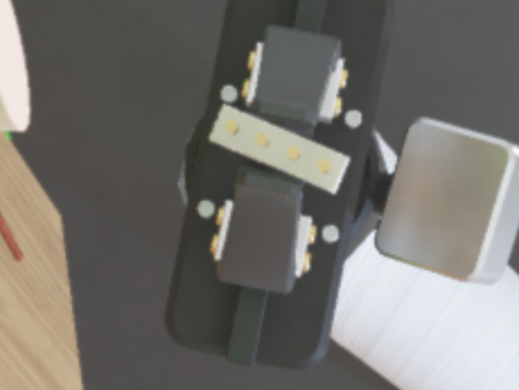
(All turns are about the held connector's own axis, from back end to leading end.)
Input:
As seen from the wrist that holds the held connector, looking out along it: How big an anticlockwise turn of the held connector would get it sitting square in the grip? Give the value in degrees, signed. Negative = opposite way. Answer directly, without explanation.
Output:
-12
